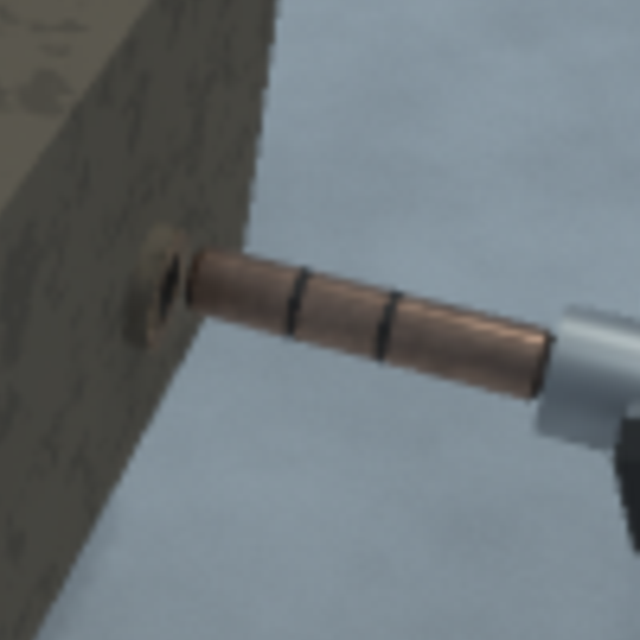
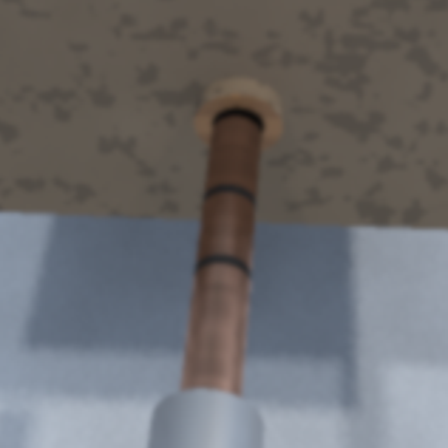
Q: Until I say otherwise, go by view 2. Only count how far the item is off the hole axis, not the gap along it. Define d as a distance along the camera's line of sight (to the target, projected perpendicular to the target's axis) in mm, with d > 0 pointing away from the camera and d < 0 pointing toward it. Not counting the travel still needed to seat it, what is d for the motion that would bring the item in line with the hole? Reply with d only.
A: 2.1
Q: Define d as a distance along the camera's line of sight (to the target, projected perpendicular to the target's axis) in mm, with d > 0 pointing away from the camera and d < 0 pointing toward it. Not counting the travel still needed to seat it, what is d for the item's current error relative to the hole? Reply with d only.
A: -2.1
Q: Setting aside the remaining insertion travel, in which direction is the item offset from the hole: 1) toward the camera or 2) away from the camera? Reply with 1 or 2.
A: 1
